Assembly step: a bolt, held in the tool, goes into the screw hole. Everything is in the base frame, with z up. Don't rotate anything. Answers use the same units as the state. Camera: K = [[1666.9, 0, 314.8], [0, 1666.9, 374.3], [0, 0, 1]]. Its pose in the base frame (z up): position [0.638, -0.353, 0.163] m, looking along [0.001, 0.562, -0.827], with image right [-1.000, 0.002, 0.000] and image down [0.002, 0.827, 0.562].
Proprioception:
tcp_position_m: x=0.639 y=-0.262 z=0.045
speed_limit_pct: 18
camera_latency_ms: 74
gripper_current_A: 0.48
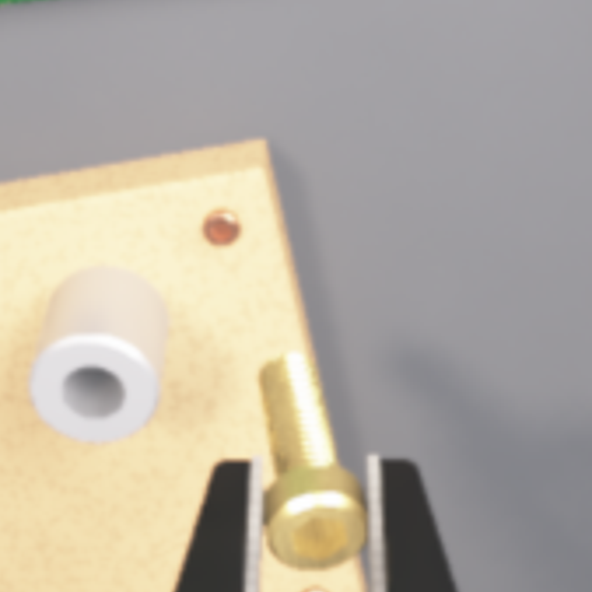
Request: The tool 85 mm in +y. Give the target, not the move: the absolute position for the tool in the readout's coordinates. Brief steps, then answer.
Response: Now at x=0.639 y=-0.262 z=0.045
Move by x=0.000 y=0.085 z=0.000
x: 0.639 + 0.000 = 0.639
y: -0.262 + 0.085 = -0.177
z: 0.045 + 0.000 = 0.045
=> x=0.639 y=-0.177 z=0.045
